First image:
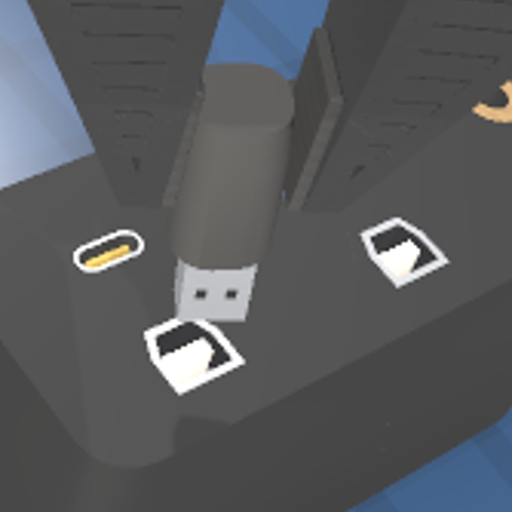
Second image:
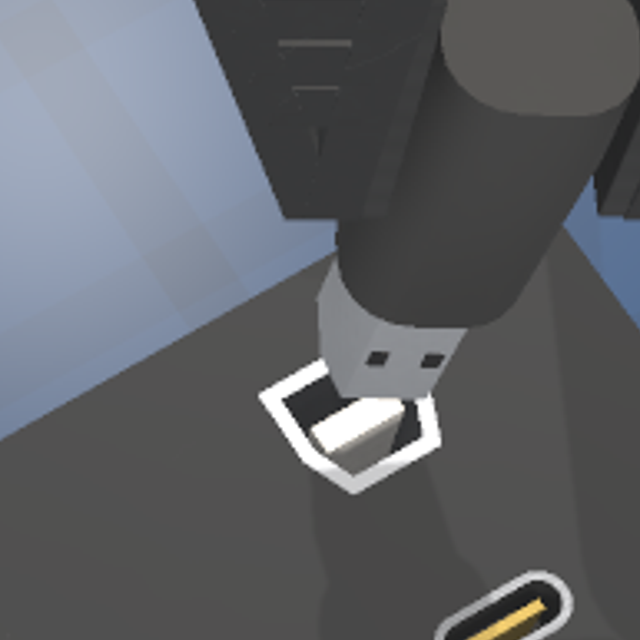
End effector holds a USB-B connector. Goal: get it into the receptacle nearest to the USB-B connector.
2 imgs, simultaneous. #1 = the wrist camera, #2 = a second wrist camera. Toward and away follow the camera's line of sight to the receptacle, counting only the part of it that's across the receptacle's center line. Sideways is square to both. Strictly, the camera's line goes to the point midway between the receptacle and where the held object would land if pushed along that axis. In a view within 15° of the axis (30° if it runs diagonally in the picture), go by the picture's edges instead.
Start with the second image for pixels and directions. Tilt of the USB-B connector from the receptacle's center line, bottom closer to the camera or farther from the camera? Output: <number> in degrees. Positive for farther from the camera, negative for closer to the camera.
-6
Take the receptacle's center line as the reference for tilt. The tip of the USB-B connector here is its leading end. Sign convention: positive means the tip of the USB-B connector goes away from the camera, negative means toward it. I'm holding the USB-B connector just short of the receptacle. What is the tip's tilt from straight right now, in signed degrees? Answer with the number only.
-6
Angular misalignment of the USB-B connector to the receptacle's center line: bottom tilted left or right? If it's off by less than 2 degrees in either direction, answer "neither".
left
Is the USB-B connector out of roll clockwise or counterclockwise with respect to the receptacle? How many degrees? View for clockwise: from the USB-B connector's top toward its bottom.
clockwise, 30 degrees
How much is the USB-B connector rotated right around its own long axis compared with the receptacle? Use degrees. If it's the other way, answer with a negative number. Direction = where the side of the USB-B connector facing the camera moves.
-30
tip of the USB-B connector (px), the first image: (207, 296)
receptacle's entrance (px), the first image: (189, 349)
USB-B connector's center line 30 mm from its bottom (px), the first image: (235, 128)
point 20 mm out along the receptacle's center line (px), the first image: (224, 246)
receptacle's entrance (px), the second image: (359, 414)
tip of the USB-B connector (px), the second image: (379, 350)
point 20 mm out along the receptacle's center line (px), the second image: (397, 289)
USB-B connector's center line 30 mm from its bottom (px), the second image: (514, 87)
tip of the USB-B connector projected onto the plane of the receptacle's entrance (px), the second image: (359, 414)
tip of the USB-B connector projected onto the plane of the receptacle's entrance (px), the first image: (189, 349)
